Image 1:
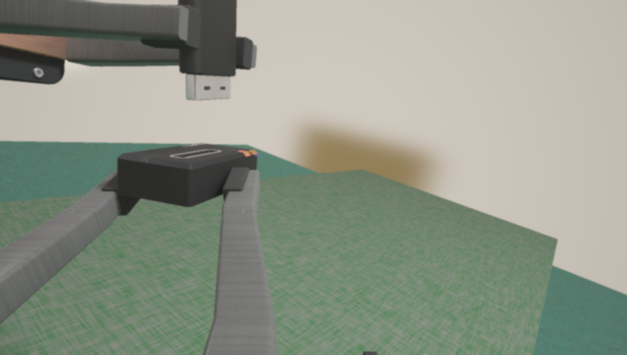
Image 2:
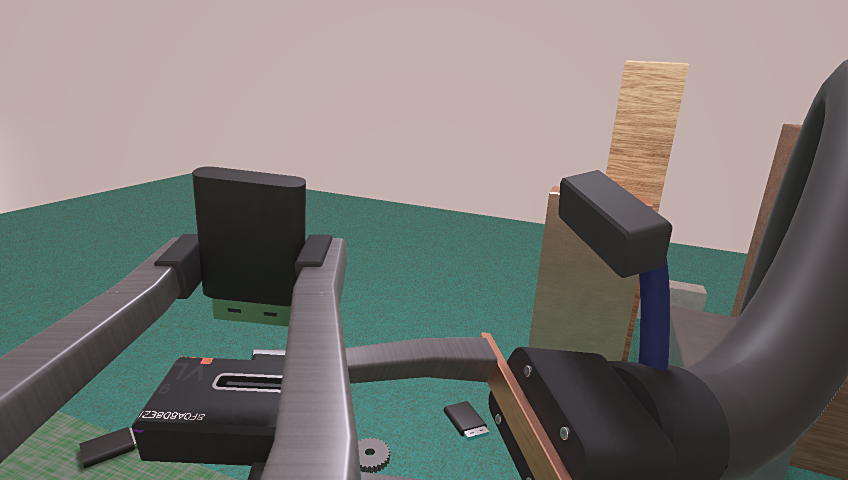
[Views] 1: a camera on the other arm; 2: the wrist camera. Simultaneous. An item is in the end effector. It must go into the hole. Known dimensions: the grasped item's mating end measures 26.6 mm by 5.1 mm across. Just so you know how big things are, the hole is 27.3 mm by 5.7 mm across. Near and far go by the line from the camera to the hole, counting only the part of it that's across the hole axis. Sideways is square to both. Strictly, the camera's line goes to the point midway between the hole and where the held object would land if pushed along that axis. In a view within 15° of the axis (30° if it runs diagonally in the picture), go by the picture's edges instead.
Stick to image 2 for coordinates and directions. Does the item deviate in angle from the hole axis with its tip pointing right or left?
Left
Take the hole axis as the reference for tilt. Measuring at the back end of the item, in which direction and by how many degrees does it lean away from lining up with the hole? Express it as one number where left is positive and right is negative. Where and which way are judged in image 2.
-4°
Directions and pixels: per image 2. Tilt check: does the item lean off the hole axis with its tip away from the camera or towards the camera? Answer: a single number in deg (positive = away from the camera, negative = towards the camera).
+1
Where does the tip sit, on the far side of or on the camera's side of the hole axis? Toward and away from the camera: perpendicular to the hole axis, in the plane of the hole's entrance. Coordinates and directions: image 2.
Far side
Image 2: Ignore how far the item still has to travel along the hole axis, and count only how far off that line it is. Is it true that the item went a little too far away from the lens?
Yes
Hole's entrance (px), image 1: (197, 153)
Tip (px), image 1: (209, 98)
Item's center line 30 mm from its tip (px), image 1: (209, 21)
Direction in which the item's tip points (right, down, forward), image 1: [-0.07, 0.97, 0.25]
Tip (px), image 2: (255, 318)
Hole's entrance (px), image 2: (257, 382)
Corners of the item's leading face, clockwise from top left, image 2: (218, 310), (296, 318), (293, 327), (212, 319)
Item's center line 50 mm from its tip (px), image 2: (250, 179)
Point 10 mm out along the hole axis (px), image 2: (254, 360)
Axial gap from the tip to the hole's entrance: 23.4 mm
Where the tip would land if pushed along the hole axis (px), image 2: (261, 372)
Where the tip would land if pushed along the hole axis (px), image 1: (207, 154)
